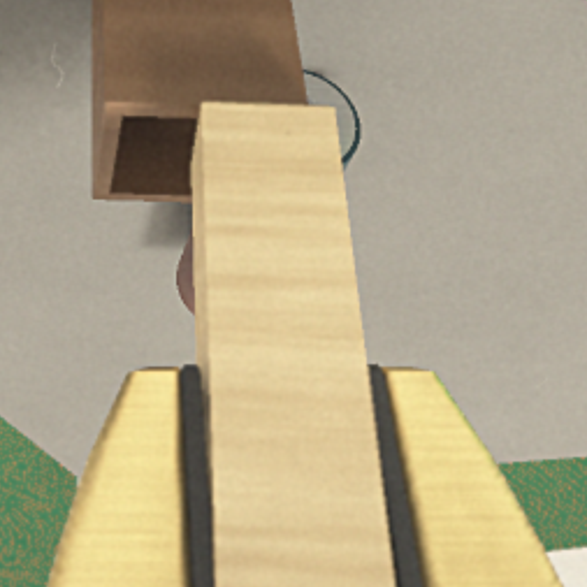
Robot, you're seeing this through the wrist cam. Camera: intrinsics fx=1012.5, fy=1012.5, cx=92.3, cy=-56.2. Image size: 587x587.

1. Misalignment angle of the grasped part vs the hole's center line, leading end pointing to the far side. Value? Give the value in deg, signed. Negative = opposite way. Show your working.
Leading end at [259, 133]
30 mm back along its center line: [276, 383]
If it were straight, that would be at [289, 380]
The difference has a component of 2.7 px to the far side
At about 3.07 px/mm, that's 2.7 / 3.07 = 0.9 mm
Its back end leans asin(0.9 / 30) = 2° that way, so its leading end points to the near side
Answer: -2

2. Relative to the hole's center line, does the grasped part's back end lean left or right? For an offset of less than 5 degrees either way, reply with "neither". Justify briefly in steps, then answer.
Leading end at [259, 133]
30 mm back along its center line: [276, 383]
If it were straight, that would be at [289, 380]
The difference has a component of 12.6 px left
At about 9.46 px/mm, that's 12.6 / 9.46 = 1.3 mm
Its back end leans asin(1.3 / 30) = 2° that way, so its leading end points right
Answer: neither

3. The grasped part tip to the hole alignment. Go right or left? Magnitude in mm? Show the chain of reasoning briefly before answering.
Leading end at [259, 133], hole at [193, 159]
Gap along the axis ≈ 0.7 mm
Pushed straight in, it lands at [258, 128]
Its miss has a component of 68.1 px right
Scale that way ≈ 7.79 px/mm
Offset = 68.1 / 7.79 = 8.7 mm
Answer: 8.7 mm left

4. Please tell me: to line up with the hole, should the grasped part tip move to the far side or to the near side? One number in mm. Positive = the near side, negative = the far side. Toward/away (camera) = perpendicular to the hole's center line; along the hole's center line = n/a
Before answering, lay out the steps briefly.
Leading end at [259, 133], hole at [193, 159]
Gap along the axis ≈ 0.7 mm
Pushed straight in, it lands at [258, 128]
Its miss has a component of 26.0 px to the near side
Scale that way ≈ 3.91 px/mm
Offset = 26.0 / 3.91 = 6.6 mm
Answer: -6.6

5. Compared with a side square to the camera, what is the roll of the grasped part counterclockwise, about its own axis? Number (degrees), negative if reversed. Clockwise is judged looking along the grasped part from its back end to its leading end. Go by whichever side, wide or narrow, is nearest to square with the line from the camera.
-9

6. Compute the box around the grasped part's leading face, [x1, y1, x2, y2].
[196, 101, 328, 162]

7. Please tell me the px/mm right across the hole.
7.6

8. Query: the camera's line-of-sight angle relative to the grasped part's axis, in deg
62
